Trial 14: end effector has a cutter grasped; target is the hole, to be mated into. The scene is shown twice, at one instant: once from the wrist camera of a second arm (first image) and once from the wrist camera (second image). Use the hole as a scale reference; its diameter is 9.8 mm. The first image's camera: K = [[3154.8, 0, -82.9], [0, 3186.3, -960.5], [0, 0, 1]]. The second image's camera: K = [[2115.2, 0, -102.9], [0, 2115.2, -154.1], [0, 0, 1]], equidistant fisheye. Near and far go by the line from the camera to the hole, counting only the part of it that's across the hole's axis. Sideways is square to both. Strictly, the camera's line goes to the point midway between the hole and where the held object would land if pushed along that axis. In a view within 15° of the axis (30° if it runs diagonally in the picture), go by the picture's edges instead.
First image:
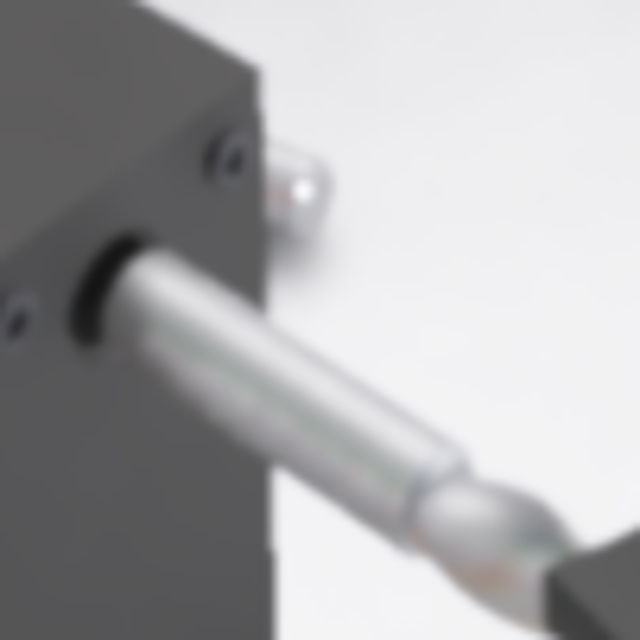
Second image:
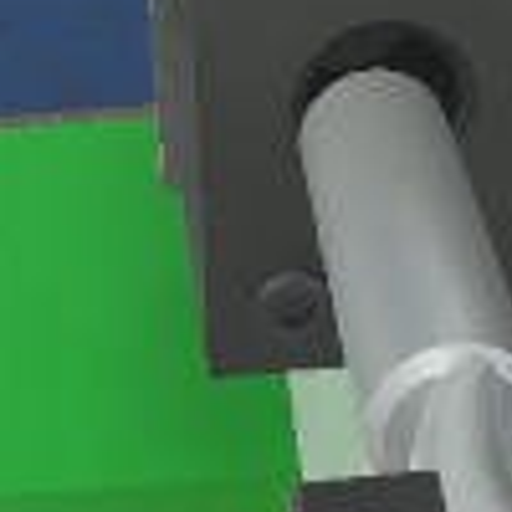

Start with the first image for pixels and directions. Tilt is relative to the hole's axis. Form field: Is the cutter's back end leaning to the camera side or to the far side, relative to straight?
The back end leans 2° to the camera side.
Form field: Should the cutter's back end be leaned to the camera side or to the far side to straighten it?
The back end should be leaned 2° to the far side.
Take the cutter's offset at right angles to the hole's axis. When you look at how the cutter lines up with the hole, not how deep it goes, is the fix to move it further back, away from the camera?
Yes
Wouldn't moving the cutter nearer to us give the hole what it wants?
No
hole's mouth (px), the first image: (115, 296)
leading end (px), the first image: (134, 300)
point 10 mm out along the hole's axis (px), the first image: (206, 356)
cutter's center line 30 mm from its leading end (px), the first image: (420, 491)
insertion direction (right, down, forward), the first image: [-0.68, -0.20, 0.70]
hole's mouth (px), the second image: (385, 110)
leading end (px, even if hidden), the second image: (371, 131)
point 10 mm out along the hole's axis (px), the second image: (412, 180)
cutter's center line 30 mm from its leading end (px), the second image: (449, 405)
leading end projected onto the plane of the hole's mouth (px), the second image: (365, 114)
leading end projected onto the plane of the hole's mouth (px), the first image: (113, 285)
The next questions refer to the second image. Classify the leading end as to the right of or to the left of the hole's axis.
left
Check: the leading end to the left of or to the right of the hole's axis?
left
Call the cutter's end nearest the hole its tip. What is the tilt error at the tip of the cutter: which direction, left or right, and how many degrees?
Right, 2°
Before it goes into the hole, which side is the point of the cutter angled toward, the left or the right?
It's angled toward the right.
